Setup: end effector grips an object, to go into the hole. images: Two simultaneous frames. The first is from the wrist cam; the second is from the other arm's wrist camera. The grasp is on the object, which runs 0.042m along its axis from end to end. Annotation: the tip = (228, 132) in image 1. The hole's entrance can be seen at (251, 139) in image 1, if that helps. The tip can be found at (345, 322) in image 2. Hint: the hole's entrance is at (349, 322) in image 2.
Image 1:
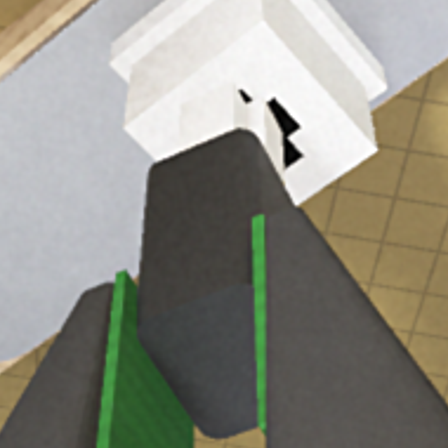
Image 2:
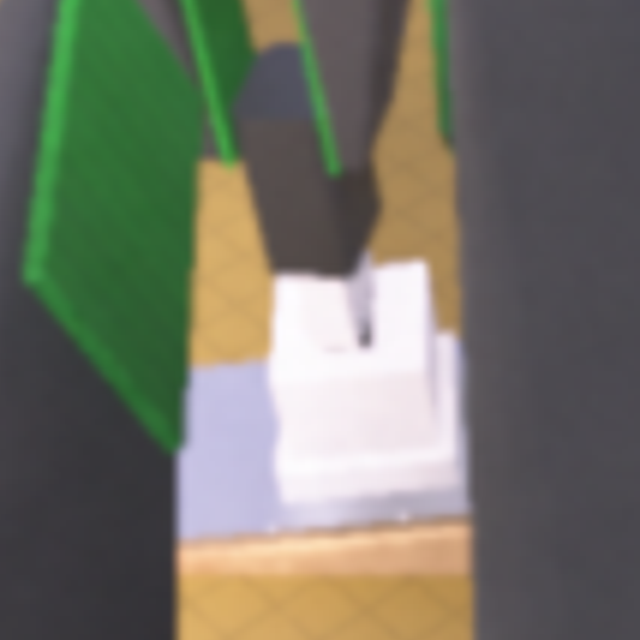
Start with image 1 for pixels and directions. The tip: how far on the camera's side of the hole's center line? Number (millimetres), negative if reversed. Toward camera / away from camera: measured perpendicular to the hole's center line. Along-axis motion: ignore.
3
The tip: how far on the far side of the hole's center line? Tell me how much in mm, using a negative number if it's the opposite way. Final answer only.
-3
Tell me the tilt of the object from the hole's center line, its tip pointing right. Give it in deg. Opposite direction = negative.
0
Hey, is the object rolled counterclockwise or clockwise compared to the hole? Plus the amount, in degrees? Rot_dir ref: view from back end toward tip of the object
Clockwise, 14°
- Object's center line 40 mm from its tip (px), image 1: (230, 353)
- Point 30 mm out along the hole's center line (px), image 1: (256, 289)
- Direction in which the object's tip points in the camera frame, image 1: [0.00, -0.62, 0.78]
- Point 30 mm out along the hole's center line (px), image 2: (312, 156)
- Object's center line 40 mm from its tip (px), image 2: (293, 91)
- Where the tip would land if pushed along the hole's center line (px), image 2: (349, 342)
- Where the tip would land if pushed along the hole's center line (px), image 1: (228, 116)
